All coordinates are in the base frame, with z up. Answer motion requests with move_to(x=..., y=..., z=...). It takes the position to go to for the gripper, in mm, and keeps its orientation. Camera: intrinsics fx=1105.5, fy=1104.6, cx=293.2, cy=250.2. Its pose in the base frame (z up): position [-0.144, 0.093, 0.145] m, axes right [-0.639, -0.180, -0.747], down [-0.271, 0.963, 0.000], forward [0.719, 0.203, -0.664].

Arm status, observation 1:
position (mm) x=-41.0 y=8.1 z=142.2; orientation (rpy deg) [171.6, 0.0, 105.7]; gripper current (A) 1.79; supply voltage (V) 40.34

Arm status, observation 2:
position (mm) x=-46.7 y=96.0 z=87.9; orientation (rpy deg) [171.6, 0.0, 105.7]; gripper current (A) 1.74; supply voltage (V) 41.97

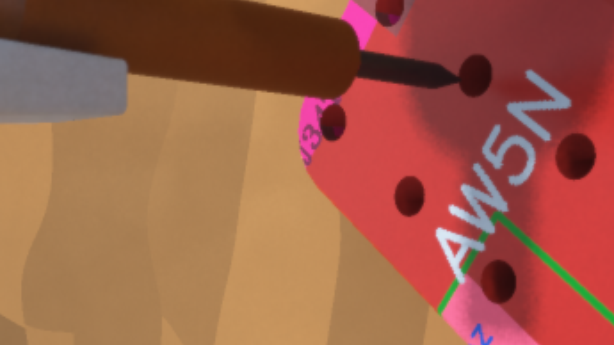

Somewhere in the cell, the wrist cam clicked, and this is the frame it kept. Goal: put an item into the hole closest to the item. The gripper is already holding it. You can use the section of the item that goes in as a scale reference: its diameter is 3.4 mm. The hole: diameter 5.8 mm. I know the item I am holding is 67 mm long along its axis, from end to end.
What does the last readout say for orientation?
[171.6, 0.0, 105.7]
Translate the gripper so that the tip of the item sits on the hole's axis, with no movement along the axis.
move_to(x=-46.4, y=95.1, z=87.9)
